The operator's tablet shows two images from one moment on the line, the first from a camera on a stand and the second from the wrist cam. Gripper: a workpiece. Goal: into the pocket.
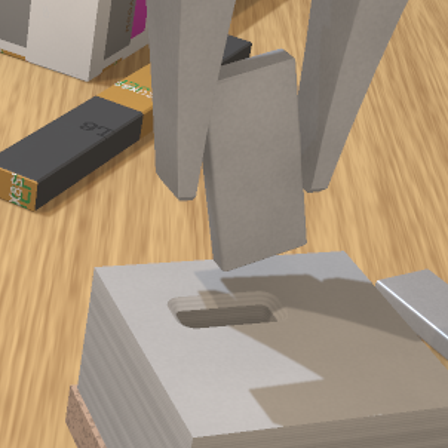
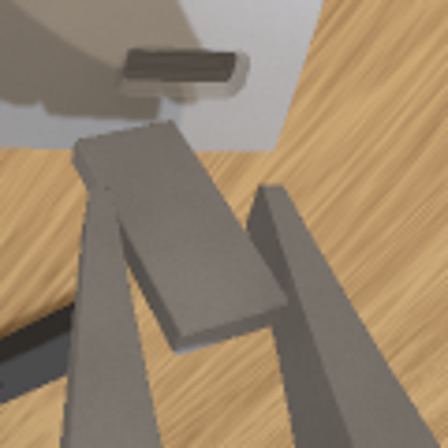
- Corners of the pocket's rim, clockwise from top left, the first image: (175, 303), (267, 296), (281, 315), (188, 323)

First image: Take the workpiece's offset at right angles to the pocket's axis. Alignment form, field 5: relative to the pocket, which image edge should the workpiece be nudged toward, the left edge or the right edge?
Left edge
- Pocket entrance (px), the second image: (182, 73)
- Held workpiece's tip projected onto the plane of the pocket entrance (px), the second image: (117, 116)
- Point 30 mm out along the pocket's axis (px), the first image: (256, 172)
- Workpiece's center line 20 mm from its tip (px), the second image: (172, 224)

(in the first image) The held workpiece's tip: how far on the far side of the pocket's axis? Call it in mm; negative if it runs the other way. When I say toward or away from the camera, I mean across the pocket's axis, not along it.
+13.6
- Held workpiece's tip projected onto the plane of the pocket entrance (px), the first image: (254, 278)

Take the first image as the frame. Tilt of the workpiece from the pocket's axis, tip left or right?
Right

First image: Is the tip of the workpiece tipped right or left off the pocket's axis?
Right
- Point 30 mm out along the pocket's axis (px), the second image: (221, 199)
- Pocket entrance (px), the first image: (228, 309)

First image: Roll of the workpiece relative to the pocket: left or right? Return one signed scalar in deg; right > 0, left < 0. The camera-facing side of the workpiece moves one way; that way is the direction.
+2

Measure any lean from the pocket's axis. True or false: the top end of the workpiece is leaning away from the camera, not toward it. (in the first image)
False

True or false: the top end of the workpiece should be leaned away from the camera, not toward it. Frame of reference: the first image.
True
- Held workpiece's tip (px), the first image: (260, 252)
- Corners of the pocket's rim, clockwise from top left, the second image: (130, 55), (241, 59), (232, 90), (123, 87)
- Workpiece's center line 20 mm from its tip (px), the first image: (252, 167)
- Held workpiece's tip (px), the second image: (122, 140)

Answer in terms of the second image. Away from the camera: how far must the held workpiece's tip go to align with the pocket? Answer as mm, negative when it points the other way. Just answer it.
-5.6

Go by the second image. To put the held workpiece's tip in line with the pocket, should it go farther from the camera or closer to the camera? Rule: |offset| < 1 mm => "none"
Closer
